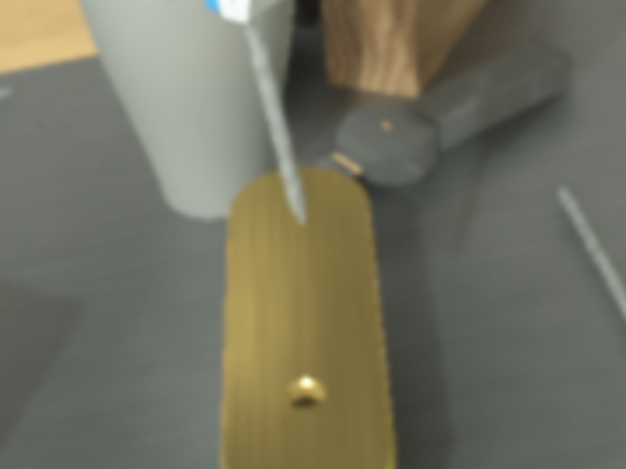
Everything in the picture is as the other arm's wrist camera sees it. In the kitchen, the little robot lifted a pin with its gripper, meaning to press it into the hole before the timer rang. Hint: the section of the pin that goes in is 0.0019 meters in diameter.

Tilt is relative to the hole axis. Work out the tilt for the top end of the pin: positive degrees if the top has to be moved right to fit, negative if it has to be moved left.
+7°
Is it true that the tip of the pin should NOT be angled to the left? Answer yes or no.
no
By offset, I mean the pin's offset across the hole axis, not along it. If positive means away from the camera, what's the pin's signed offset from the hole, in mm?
-2.1 mm
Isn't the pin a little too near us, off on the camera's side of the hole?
Yes
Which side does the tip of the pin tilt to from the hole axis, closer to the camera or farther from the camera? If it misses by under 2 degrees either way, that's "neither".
Closer
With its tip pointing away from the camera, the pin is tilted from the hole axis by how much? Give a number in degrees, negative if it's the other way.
-3
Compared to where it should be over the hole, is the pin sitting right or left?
right
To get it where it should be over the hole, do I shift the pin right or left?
left
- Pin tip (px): (302, 224)
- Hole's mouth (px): (304, 394)
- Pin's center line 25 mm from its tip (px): (255, 36)
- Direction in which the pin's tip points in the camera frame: [0.19, 0.78, 0.59]
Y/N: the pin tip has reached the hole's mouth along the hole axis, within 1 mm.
No
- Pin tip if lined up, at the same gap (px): (281, 216)
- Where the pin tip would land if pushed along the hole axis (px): (323, 402)
